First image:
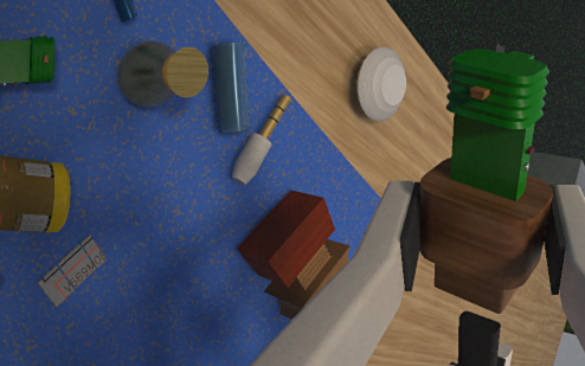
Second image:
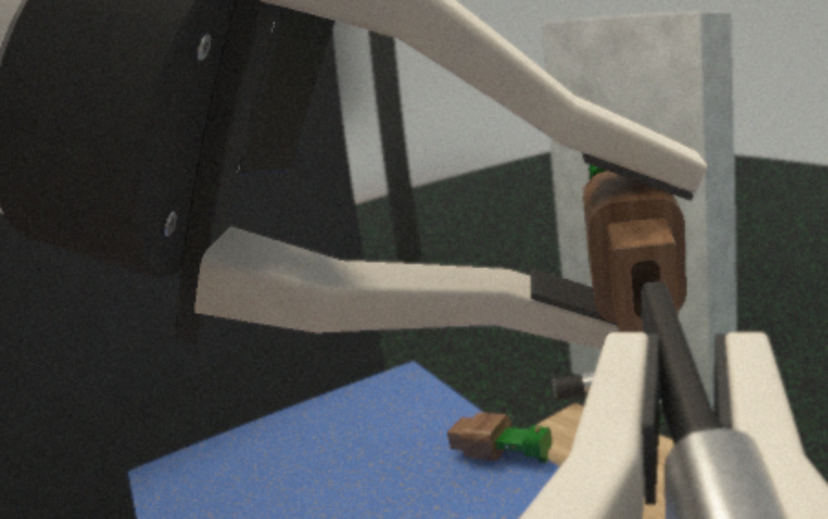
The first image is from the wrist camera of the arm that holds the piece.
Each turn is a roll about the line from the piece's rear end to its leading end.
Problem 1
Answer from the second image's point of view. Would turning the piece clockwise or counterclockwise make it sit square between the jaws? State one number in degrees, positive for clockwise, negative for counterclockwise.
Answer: 26
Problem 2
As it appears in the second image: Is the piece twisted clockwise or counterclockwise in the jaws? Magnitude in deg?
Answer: 26° counterclockwise
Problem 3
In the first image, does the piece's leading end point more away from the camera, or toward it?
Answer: away
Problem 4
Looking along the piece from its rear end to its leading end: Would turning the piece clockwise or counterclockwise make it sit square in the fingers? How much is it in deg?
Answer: 26° counterclockwise
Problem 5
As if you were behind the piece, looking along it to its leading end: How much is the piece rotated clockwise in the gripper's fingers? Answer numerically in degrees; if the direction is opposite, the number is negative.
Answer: 26
